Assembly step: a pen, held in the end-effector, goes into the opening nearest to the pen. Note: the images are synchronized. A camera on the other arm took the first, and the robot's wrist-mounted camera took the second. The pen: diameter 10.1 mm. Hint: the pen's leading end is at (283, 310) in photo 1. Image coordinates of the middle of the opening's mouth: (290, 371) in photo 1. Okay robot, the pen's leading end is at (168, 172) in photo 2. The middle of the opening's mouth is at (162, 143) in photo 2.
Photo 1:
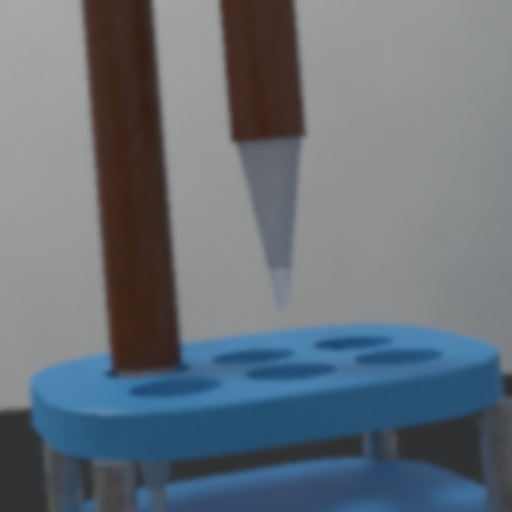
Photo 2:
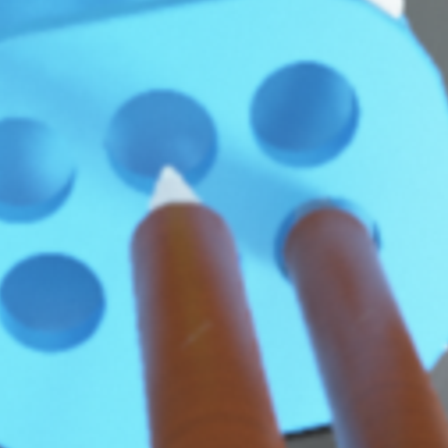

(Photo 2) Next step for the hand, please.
It's lined up and straight, so slide it straight in.
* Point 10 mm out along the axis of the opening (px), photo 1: (284, 295)
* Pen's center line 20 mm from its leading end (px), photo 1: (270, 159)
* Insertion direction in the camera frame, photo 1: [0.08, 1.00, -0.01]
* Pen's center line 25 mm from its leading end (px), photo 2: (183, 260)
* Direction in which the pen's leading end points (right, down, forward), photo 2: [-0.13, -0.42, 0.90]
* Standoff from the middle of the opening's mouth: 8.0 mm
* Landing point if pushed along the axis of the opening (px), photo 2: (164, 147)
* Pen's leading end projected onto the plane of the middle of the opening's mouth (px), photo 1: (288, 371)
